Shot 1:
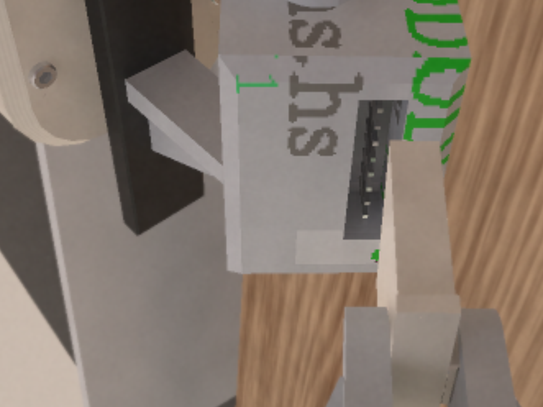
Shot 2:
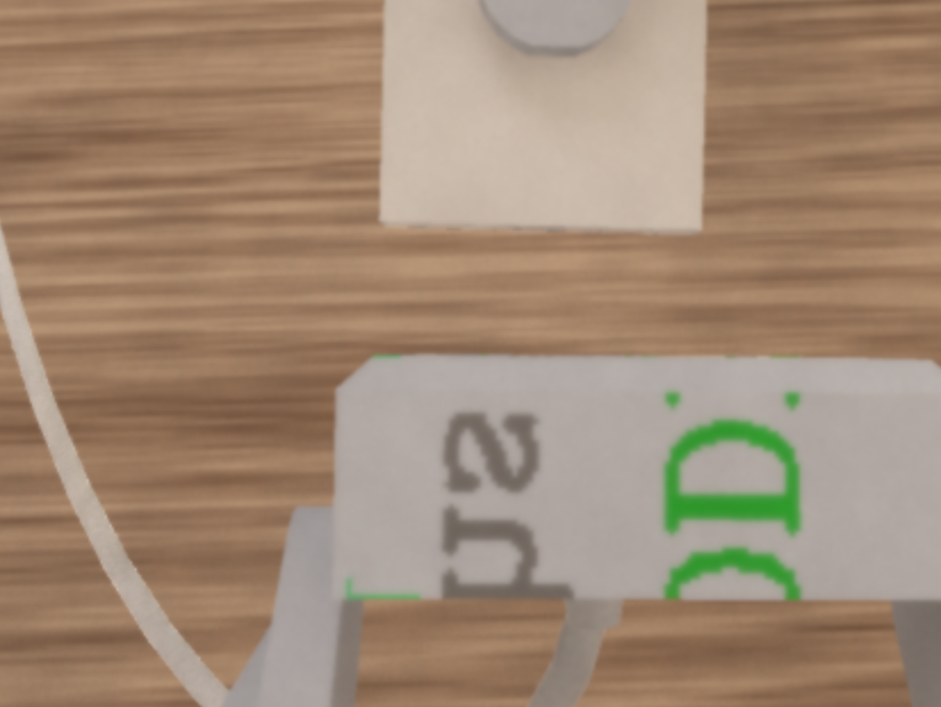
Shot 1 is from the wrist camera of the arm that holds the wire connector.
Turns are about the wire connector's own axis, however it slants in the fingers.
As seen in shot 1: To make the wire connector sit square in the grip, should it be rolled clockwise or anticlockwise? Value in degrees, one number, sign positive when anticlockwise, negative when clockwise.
0
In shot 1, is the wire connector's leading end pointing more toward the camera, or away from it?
Away
